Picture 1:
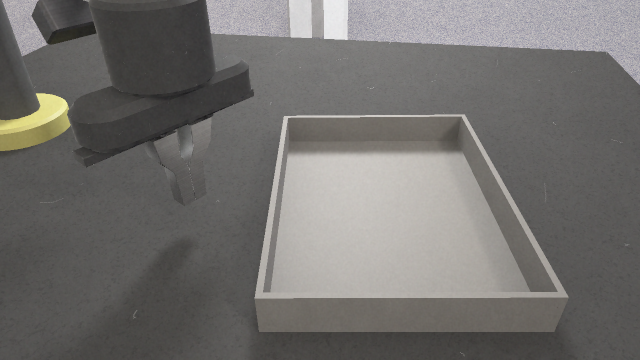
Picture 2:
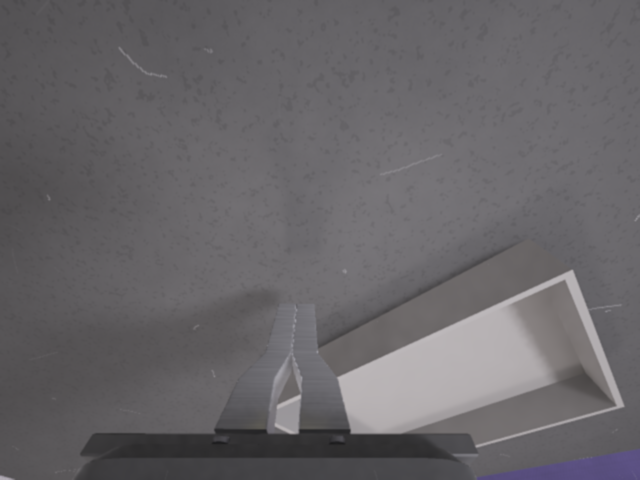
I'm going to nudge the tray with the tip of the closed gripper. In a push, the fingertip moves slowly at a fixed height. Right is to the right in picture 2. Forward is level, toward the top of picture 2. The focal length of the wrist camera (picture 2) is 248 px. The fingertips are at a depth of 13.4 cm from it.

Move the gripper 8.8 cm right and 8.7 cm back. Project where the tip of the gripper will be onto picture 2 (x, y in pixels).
(423, 395)

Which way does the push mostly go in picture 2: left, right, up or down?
right

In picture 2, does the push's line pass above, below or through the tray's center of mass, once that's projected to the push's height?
Through it

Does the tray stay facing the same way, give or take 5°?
Yes.

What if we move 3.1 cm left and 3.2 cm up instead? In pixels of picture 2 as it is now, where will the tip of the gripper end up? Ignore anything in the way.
(219, 370)

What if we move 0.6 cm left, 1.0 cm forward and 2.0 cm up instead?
(278, 331)

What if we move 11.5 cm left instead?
(84, 312)

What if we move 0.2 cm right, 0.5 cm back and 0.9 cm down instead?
(301, 305)
